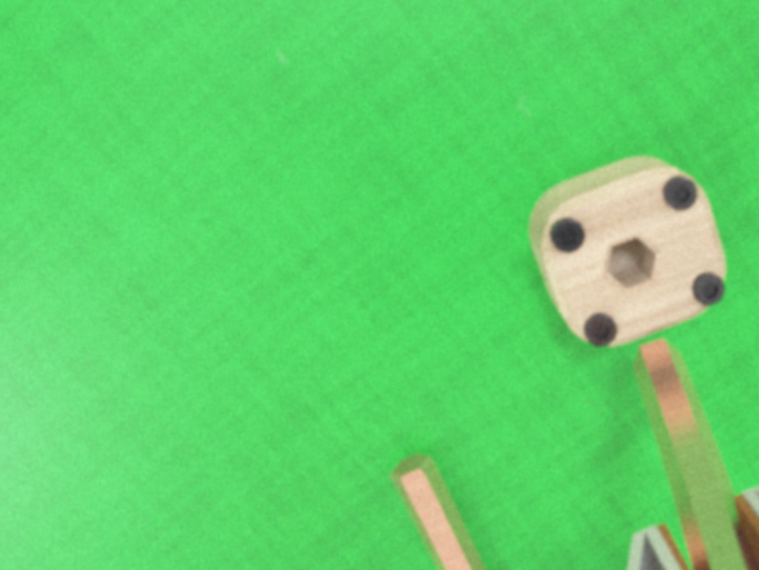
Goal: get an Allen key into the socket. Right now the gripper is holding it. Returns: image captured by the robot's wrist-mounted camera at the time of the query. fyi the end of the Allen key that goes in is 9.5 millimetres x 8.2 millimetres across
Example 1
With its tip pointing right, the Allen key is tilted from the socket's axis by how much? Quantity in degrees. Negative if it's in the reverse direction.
4
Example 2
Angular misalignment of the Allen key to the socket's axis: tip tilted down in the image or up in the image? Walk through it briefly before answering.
Tip at (656, 358)
50 mm back along its center line: (716, 537)
If it were straight, that would be at (751, 483)
The difference has a component of 59.5 px down in the image
At about 6.18 px/mm, that's 59.5 / 6.18 = 9.6 mm
Its tail end leans asin(9.6 / 50) = 11° that way, so its tip points up in the image
Final answer: up
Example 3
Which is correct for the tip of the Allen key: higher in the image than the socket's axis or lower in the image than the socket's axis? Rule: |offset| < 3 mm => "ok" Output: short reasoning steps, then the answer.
Tip at (656, 358), socket at (633, 264)
Gap along the axis ≈ 2.2 mm
Pushed straight in, it lands at (652, 354)
Its miss has a component of 88.2 px down in the image
Scale that way ≈ 5.14 px/mm
Offset = 88.2 / 5.14 = 17.2 mm
Final answer: lower
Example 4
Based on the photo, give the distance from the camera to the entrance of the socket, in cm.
18.2 cm
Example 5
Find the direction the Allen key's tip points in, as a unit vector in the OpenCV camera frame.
[0.11, -0.64, 0.76]
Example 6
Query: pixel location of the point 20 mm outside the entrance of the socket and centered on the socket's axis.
(666, 297)
